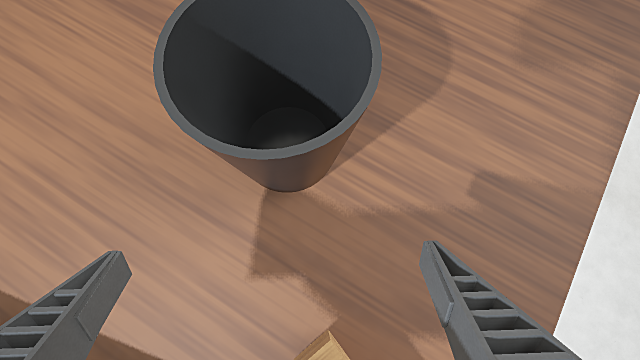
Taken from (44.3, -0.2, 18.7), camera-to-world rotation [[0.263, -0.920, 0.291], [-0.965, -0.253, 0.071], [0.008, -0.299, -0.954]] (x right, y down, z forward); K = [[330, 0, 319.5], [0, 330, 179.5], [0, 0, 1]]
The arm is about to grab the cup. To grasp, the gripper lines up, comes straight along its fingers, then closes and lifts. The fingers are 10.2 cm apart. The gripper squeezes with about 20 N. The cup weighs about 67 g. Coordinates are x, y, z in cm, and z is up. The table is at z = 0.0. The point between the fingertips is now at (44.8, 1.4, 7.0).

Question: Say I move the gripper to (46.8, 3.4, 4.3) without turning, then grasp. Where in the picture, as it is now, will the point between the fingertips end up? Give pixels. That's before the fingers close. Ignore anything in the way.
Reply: (253, 205)

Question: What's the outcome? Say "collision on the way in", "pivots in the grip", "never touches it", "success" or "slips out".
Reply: never touches it

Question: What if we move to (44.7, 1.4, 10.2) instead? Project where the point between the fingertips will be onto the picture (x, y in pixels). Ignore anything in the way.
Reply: (259, 250)

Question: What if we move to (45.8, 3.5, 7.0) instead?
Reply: (228, 211)

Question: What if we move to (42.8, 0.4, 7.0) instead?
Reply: (287, 325)
